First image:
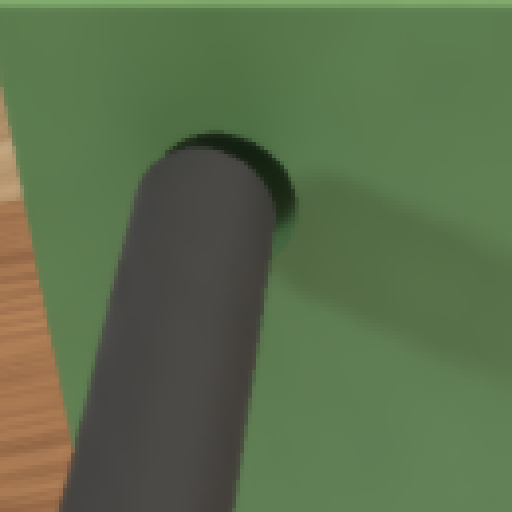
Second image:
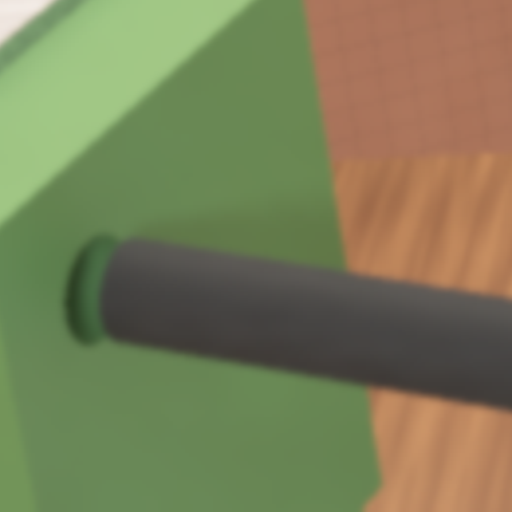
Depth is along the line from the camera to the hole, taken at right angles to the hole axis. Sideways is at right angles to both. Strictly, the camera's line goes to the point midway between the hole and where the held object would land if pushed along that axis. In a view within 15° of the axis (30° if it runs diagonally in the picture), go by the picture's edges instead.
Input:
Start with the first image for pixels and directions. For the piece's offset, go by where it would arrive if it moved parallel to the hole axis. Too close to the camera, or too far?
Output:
Too close.

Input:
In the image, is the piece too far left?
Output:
Yes

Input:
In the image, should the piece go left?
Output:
No

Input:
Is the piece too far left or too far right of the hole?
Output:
left

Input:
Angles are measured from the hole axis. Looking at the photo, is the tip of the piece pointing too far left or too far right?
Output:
It's pointing too far left.
